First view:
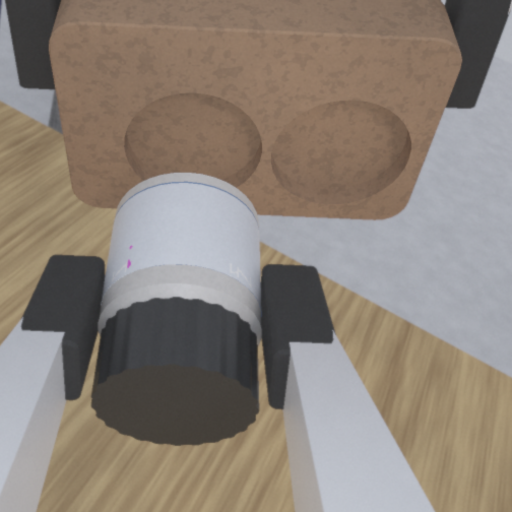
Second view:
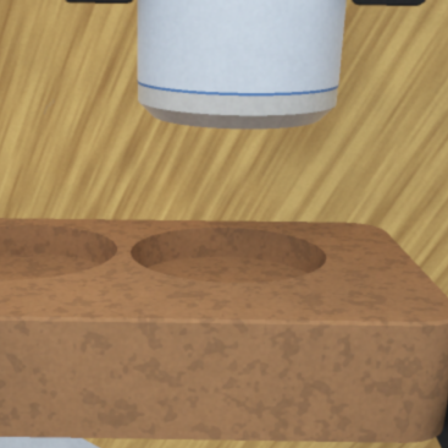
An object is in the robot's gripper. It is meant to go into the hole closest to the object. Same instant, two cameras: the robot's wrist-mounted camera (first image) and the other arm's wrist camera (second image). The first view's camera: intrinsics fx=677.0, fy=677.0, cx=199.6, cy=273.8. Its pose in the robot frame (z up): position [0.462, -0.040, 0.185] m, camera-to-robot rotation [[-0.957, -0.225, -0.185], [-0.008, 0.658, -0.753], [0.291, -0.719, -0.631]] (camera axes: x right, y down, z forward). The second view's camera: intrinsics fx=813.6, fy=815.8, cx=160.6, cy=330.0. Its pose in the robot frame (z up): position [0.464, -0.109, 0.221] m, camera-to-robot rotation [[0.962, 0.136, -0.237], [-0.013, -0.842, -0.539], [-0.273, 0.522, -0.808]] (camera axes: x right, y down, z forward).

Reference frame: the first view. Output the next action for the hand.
It's lined up and straight, so push it straight in.
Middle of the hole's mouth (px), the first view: [193, 149]
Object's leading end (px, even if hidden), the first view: [187, 218]
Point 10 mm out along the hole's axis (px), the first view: [191, 183]
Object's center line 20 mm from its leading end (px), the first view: [181, 301]
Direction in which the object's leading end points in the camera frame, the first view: [0.03, -0.77, 0.63]
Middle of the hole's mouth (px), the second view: [227, 252]
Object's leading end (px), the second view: [235, 115]
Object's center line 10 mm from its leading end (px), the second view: [238, 40]
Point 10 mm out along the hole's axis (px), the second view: [230, 185]
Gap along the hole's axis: 20.0 mm
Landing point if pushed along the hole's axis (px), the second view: [229, 252]
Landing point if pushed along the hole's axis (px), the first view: [191, 149]
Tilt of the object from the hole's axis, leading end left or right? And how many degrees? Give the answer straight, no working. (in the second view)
0.2 degrees left
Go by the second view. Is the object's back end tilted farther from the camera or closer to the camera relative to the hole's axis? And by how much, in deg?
1.4 degrees closer
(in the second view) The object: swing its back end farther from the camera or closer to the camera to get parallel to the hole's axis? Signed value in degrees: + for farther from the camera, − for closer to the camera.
1.4
